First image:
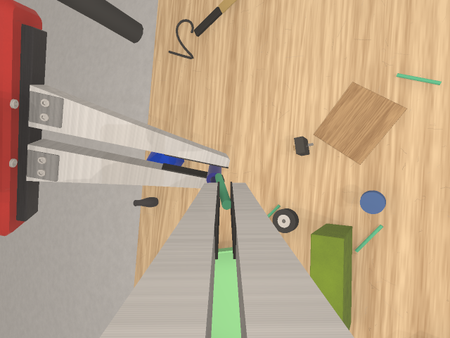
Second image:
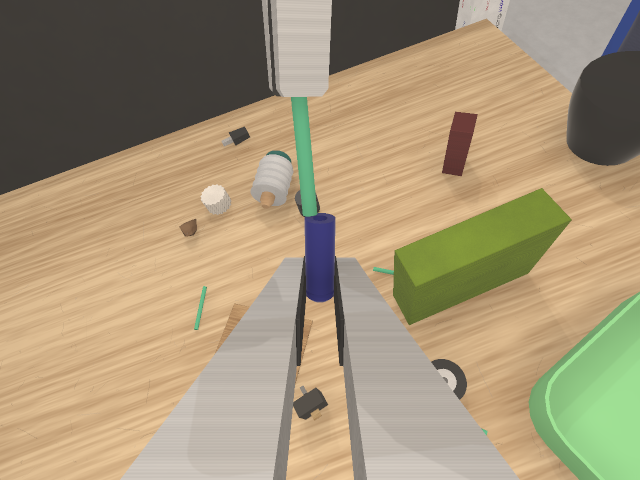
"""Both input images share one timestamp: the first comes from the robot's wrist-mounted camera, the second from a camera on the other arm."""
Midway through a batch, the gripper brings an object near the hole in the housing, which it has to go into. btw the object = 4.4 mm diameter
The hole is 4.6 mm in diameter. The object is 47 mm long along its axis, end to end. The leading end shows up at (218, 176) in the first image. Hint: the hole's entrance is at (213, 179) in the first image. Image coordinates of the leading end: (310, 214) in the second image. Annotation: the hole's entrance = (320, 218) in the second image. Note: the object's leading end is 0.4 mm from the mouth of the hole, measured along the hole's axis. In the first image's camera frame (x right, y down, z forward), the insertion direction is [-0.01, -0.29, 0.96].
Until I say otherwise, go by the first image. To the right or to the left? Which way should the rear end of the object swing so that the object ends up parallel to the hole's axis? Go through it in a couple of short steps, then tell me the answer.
Leading end at (218, 176)
30 mm back along its center line: (223, 192)
If it were straight, that would be at (217, 195)
The difference has a component of 5.4 px to the right
At about 2.02 px/mm, that's 5.4 / 2.02 = 2.7 mm
Its rear end leans asin(2.7 / 30) = 5° that way, so its leading end points to the left
Final answer: Left
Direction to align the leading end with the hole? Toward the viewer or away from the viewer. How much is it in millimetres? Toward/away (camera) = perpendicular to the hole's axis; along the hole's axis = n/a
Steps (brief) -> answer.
The first image: leading end at (218, 176), hole at (213, 179)
The second image: leading end at (310, 214), hole at (320, 218)
Let g be the gap along the axis, d the offset away from the first image's camera, and s the offset to the right in the first image
s ≈ 2.6 mm
In the first image it looks -2.4 mm out along the axis: 0.33 g + 0.94 d - 0.02 s = -2.4
In the second image it looks 1.1 mm out along the axis: 0.94 g + 0.06 d + 0.34 s = 1.1
Solving: g = 0.4 mm, d = -2.6 mm
Final answer: Away, 2.6 mm
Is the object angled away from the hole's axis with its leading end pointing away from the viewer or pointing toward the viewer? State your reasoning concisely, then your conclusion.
Leading end at (218, 176)
30 mm back along its center line: (223, 192)
If it were straight, that would be at (217, 195)
The difference has a component of 3.9 px toward the viewer
At about 1.88 px/mm, that's 3.9 / 1.88 = 2.1 mm
Its rear end leans asin(2.1 / 30) = 4° that way, so its leading end points away from the viewer
Final answer: Away
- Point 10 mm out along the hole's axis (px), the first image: (213, 185)
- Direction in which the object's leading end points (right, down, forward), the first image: [-0.10, -0.23, 0.97]
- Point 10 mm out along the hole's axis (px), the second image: (320, 184)
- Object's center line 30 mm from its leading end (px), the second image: (299, 107)
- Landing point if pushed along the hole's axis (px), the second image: (310, 215)
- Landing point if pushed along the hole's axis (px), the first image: (218, 176)
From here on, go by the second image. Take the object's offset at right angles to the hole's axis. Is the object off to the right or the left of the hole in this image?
The left
